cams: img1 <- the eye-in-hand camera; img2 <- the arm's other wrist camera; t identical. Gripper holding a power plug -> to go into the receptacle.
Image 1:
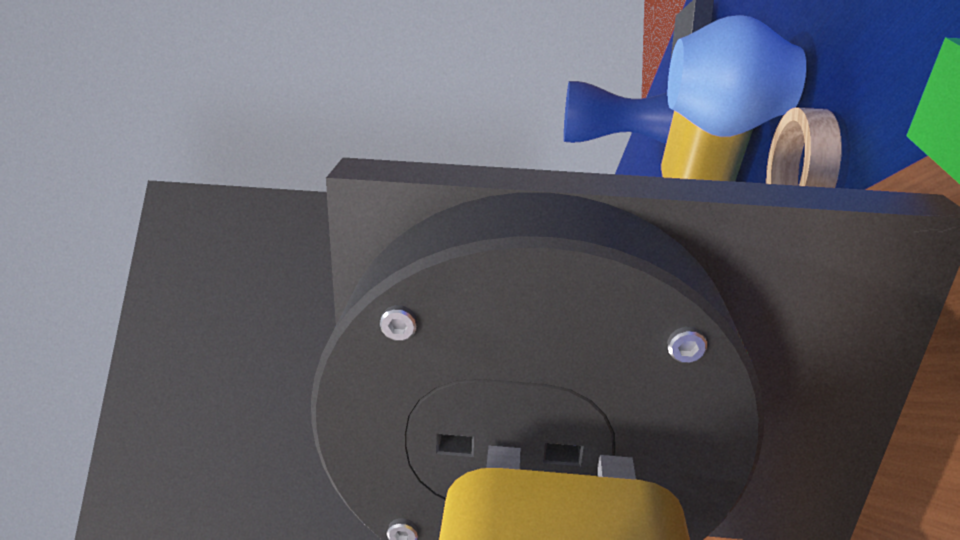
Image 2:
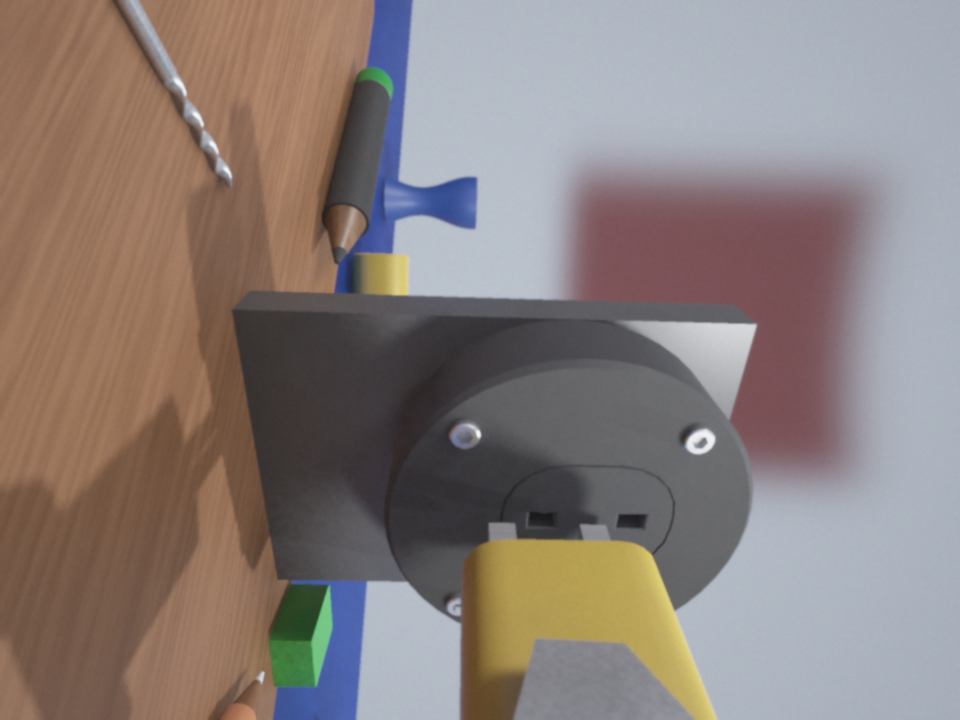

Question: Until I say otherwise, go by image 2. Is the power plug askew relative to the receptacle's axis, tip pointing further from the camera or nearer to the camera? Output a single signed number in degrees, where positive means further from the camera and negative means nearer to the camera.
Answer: 0.9
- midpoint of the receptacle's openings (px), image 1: [508, 449]
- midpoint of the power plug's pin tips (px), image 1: [559, 457]
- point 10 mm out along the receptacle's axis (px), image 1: [506, 486]
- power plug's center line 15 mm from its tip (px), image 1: [560, 516]
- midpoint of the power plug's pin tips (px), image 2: [546, 528]
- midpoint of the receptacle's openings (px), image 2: [586, 521]
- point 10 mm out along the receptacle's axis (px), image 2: [594, 551]
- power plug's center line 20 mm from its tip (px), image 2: [558, 594]
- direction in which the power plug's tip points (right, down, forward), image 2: [-0.01, -0.44, 0.90]
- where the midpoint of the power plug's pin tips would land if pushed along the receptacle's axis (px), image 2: [545, 523]
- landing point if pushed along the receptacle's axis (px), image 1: [558, 450]
